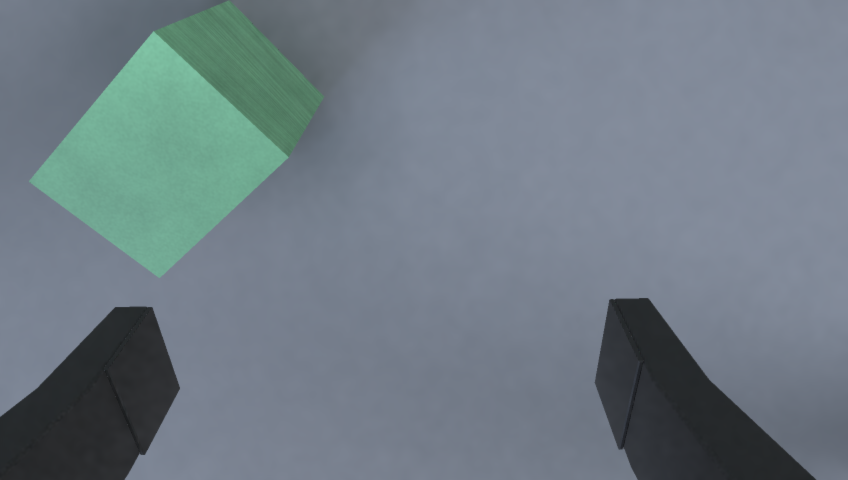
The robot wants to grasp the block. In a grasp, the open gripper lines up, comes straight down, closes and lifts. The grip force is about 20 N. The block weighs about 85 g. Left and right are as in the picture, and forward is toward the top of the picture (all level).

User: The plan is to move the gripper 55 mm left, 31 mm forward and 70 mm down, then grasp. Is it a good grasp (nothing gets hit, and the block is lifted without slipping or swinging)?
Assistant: No
